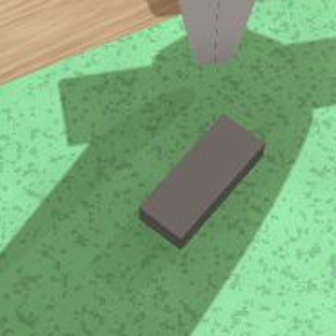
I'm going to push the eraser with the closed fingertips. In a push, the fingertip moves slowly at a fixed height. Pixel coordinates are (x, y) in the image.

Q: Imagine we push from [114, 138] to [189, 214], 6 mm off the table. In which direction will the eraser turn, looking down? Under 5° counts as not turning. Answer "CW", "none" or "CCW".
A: CCW
